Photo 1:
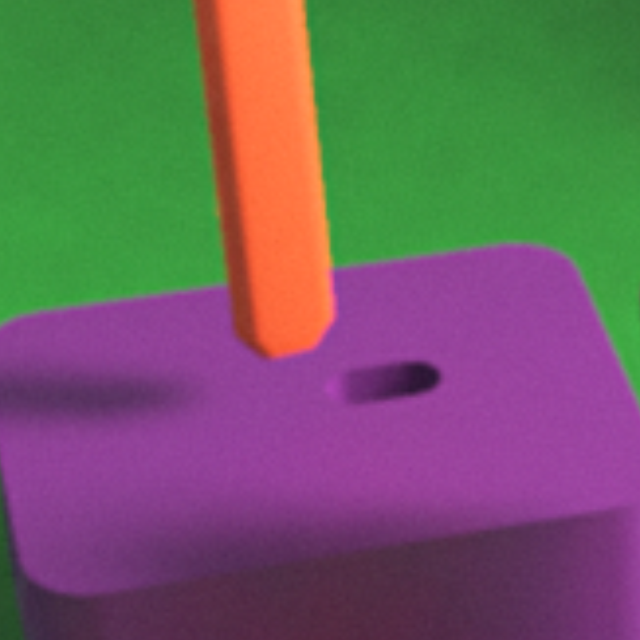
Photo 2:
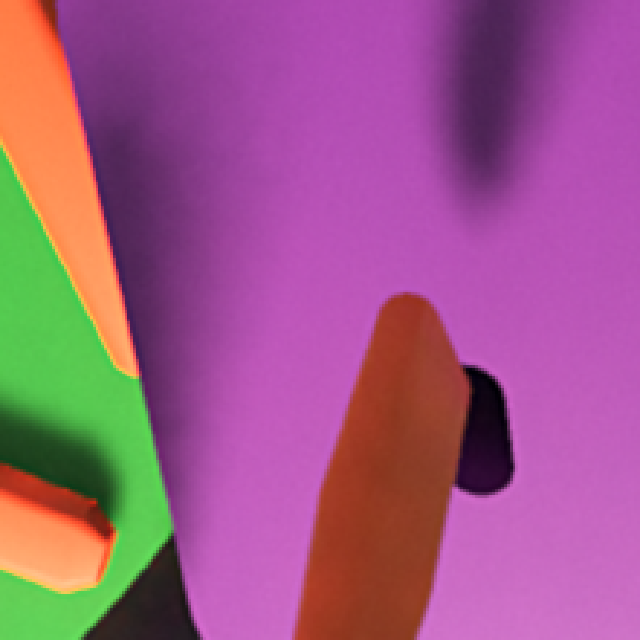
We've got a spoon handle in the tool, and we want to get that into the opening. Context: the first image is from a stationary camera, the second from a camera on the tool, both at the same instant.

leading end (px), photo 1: (285,348)
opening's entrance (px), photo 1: (384,382)
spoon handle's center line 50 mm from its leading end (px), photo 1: (251,38)
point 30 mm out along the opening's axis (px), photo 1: (373,218)
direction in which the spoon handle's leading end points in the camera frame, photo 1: [0.02, 0.88, 0.48]
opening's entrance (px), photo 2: (473,431)
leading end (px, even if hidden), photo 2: (427,345)
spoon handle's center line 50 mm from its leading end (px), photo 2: (385,510)
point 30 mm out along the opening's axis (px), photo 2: (415,528)
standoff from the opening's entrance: 10 mm
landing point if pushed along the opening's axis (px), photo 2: (446,318)
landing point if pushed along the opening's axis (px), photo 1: (290,401)

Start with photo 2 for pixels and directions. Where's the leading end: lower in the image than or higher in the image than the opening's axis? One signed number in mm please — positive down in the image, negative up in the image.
-15

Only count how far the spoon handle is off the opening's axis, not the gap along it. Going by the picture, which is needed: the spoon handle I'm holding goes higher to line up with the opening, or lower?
lower

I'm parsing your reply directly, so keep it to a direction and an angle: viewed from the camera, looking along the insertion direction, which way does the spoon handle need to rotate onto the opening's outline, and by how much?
clockwise 14.4°

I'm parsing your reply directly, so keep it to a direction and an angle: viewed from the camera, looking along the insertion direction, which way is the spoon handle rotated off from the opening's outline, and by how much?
counterclockwise 14.4°

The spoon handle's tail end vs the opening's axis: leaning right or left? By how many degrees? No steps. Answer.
right, 8.9°

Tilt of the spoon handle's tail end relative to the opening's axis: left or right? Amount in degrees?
right, 8.9°
